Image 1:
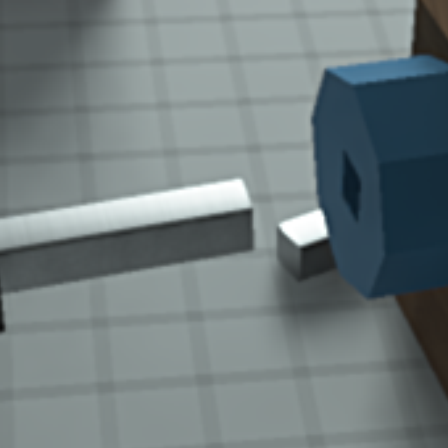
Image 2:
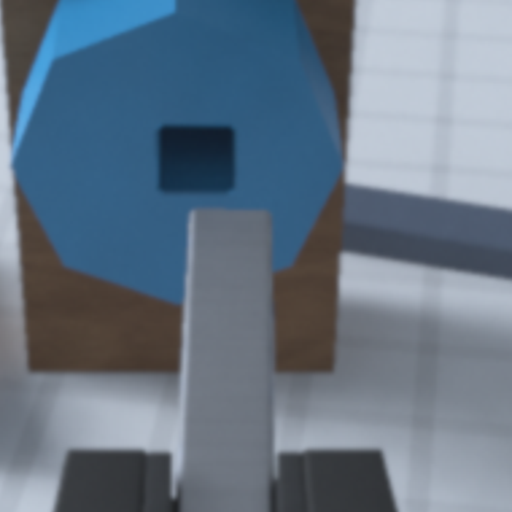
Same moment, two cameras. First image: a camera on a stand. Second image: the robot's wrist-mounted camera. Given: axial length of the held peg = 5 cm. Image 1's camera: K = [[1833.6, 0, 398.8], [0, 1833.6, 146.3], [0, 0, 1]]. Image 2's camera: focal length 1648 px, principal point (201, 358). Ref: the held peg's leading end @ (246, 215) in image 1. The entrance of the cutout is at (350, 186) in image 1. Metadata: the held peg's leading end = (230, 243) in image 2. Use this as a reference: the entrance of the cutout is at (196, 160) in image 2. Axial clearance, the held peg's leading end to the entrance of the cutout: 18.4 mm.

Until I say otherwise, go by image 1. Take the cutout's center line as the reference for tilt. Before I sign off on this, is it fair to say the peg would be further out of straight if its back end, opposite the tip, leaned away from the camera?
Yes
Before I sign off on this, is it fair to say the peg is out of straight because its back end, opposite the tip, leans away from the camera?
Yes
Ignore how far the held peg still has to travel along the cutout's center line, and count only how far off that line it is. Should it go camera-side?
No.
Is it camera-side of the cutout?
Yes.
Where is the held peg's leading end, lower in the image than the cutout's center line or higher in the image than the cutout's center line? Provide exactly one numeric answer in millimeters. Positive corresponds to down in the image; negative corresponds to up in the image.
2.0
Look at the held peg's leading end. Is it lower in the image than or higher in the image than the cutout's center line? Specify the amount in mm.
Lower, 2.0 mm
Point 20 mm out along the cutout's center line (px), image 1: (231, 204)
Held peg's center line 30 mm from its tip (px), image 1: (56, 247)
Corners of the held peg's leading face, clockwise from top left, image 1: (239, 177), (253, 209), (253, 253), (240, 220)
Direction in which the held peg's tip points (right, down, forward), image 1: [0.95, -0.15, 0.27]
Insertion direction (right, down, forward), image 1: [0.94, -0.14, 0.31]
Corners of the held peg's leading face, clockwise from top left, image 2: (189, 209), (271, 210), (269, 276), (190, 275)
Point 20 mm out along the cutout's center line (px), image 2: (195, 254)
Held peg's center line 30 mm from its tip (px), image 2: (226, 428)
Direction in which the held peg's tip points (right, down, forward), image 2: [0.02, -0.63, 0.78]
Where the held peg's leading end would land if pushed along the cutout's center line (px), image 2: (228, 157)
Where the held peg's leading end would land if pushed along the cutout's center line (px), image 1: (357, 198)
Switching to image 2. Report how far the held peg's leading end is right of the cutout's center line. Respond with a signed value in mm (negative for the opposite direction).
3.7
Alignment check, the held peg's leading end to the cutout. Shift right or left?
Left
